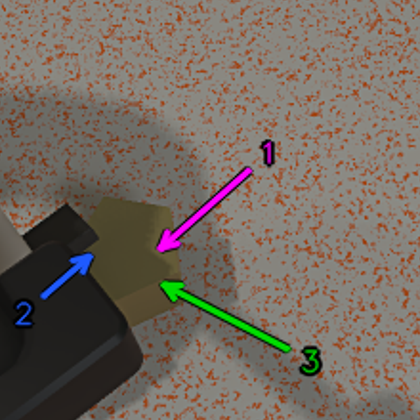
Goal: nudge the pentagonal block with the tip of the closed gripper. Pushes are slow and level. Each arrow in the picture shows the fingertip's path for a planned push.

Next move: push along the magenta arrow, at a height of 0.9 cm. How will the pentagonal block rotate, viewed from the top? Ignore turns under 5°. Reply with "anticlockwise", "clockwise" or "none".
none
